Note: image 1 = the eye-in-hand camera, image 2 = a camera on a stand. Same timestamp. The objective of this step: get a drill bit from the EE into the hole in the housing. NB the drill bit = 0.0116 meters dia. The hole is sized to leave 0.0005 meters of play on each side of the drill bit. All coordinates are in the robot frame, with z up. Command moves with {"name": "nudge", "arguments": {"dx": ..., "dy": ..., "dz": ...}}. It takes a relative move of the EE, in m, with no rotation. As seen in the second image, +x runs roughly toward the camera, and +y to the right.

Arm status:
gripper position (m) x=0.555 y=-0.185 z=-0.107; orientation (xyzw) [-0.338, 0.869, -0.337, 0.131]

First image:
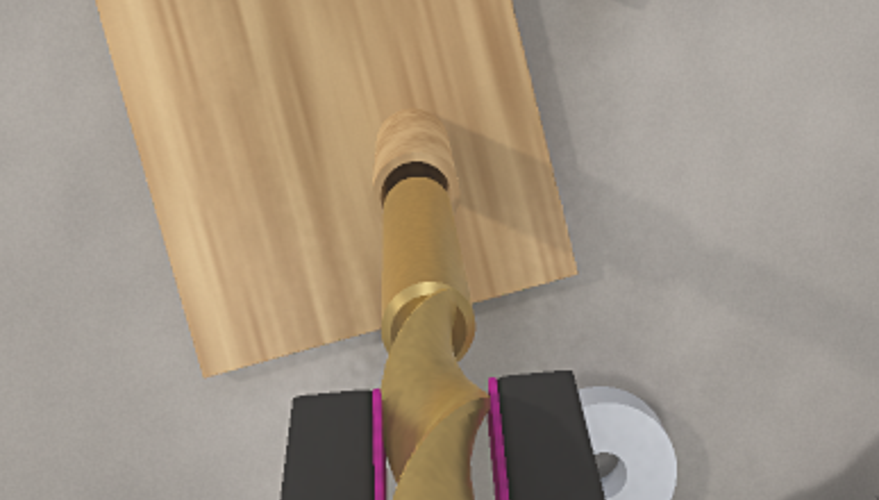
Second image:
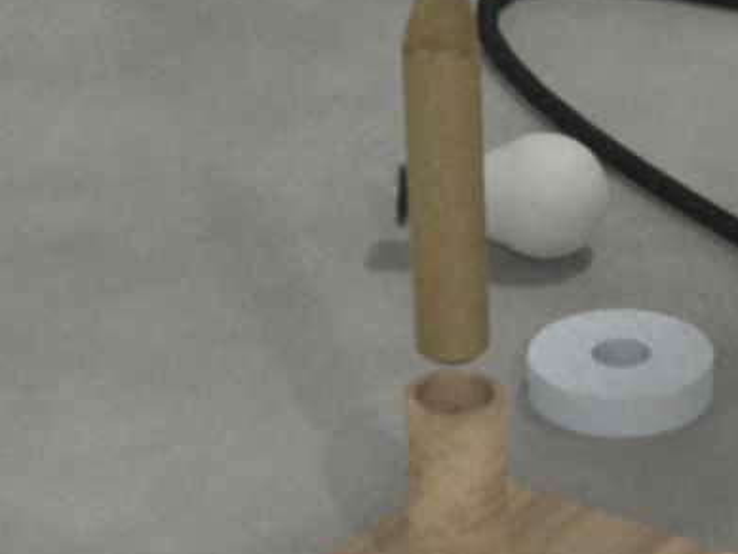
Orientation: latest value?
[-0.338, 0.869, -0.337, 0.131]

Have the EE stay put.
{"name": "nudge", "arguments": {"dx": 0.000, "dy": 0.000, "dz": 0.000}}

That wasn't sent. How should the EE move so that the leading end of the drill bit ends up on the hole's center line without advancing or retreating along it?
{"name": "nudge", "arguments": {"dx": 0.000, "dy": 0.000, "dz": 0.000}}
